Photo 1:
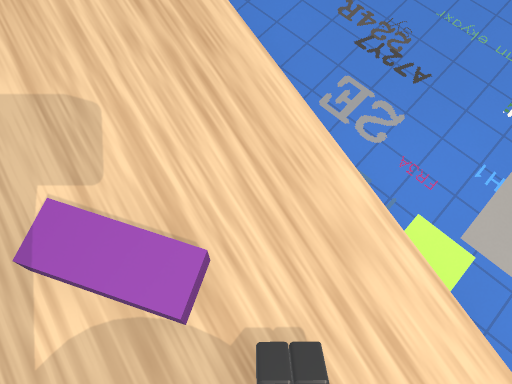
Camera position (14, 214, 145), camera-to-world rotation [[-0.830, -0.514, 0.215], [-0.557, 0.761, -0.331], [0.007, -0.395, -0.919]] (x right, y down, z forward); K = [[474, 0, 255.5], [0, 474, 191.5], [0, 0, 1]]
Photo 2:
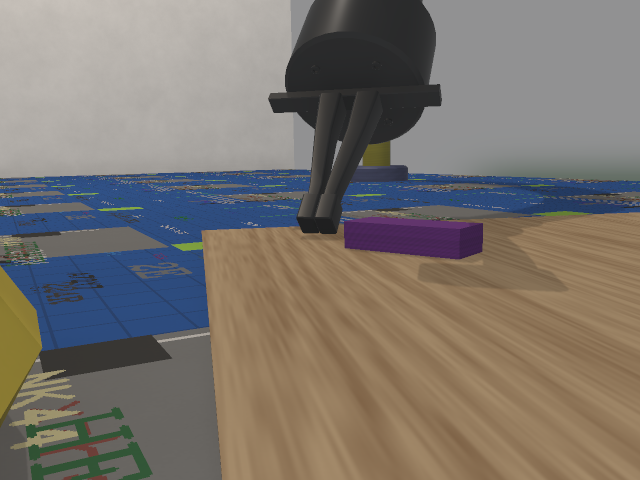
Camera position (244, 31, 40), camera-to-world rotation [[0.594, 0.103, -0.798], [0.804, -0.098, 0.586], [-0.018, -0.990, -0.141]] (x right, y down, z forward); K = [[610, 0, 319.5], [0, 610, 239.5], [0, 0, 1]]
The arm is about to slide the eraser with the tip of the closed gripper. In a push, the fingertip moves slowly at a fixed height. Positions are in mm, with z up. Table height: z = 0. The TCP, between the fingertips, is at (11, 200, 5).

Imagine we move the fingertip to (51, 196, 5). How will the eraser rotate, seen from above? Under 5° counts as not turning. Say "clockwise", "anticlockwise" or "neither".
anticlockwise
